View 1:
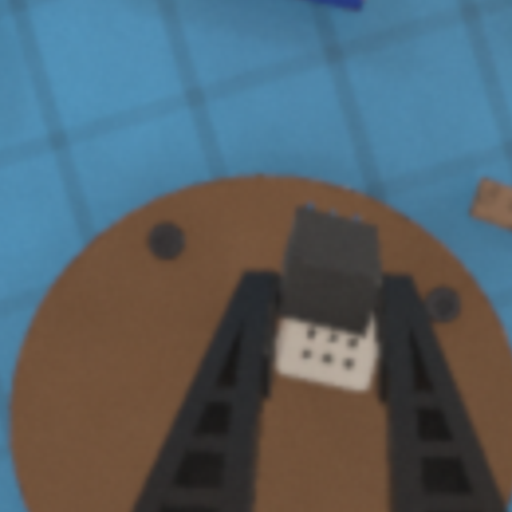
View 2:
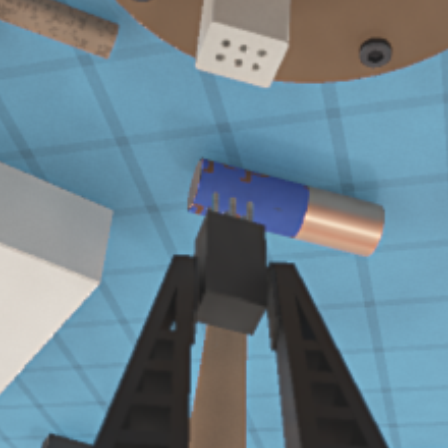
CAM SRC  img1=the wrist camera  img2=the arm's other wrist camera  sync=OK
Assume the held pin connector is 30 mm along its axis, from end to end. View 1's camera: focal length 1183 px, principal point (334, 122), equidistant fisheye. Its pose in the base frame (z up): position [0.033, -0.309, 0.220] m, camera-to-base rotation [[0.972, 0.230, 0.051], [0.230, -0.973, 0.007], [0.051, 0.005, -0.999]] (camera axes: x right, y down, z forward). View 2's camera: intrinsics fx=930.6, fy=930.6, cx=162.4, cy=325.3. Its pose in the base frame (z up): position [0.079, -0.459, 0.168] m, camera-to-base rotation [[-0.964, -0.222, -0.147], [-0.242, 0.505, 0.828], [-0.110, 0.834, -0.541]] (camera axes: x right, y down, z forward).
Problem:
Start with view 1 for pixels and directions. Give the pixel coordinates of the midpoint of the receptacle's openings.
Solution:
(330, 348)
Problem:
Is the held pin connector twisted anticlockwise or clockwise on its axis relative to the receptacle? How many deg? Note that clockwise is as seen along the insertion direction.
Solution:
1° clockwise
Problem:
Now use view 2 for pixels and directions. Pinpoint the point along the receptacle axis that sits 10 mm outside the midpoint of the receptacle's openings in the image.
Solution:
(237, 93)
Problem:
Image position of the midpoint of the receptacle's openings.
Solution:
(240, 56)
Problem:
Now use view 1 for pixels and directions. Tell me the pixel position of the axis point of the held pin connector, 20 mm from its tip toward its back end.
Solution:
(329, 270)
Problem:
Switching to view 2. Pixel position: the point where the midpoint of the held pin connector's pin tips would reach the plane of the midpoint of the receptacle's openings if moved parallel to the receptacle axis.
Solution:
(235, 140)
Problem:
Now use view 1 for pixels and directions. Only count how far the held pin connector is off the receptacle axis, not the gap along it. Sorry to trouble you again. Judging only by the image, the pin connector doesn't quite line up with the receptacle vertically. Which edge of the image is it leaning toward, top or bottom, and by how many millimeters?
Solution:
Top, 22.0 mm
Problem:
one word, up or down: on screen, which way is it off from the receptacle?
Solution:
up
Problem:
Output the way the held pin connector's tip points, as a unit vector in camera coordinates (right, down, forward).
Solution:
[0.00, -0.21, 0.98]
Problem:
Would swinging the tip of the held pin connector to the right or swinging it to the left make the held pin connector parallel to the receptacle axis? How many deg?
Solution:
3° left
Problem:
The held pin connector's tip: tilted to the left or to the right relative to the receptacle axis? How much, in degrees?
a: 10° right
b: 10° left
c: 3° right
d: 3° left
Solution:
c
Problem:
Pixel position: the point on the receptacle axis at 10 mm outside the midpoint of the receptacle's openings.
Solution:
(333, 361)
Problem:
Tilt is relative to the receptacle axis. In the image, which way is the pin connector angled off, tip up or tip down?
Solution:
Tip up
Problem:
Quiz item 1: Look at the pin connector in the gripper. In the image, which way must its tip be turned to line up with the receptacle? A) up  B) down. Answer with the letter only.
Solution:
B
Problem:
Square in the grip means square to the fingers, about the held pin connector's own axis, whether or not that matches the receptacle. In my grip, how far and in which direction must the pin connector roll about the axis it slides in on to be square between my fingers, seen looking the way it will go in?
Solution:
13° counterclockwise
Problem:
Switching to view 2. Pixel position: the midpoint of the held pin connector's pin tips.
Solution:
(229, 206)
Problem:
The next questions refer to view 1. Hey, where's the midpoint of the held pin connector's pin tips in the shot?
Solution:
(330, 224)
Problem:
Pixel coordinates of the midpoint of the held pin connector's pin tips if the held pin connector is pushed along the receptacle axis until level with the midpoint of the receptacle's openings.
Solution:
(324, 214)
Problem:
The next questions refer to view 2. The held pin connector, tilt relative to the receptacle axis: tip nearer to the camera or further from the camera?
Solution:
further
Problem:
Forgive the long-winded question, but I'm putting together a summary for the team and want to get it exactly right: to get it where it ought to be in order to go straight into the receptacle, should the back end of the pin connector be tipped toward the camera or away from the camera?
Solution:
Away
